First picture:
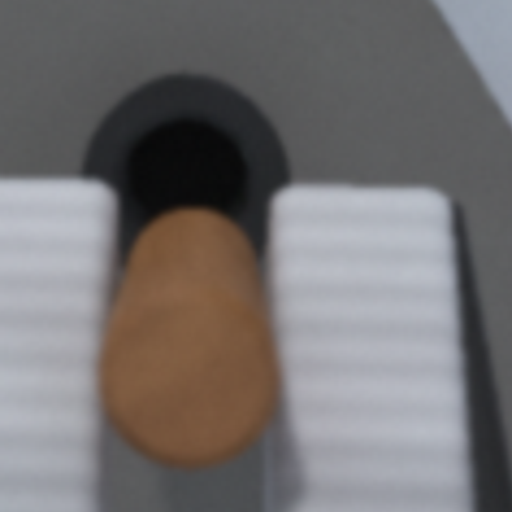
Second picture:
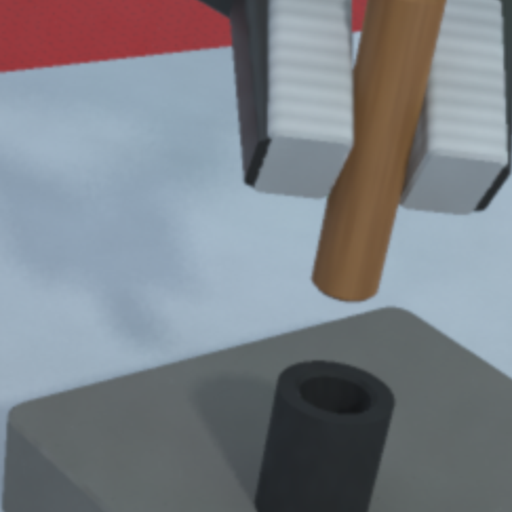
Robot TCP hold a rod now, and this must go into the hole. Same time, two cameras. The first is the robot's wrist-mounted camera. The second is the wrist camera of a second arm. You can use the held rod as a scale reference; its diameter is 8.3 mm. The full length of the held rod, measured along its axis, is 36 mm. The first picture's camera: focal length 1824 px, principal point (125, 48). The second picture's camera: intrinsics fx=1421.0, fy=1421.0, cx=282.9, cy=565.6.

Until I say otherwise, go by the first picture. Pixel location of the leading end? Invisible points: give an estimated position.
(192, 273)
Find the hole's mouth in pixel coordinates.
(185, 184)
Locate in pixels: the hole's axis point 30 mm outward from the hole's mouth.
(183, 229)
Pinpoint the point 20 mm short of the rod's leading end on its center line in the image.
(191, 322)
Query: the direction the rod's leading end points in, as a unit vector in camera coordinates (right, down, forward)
[0.04, -0.01, 1.00]
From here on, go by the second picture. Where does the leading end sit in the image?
(343, 288)
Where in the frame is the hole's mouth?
(336, 391)
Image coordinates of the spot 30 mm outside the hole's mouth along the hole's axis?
(387, 161)
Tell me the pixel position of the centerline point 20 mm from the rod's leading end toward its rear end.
(378, 129)
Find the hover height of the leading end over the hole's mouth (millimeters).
11.7
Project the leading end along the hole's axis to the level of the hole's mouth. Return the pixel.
(325, 371)
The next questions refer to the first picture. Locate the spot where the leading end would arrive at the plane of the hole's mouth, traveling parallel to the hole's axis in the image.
(192, 252)
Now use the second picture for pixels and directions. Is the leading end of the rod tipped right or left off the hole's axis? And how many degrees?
0°
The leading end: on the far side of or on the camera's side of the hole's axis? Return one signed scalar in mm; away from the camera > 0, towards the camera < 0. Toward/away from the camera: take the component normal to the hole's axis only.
4.4
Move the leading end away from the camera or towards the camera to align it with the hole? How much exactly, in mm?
4.4 mm towards
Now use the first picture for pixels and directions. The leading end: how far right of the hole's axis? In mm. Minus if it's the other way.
0.5
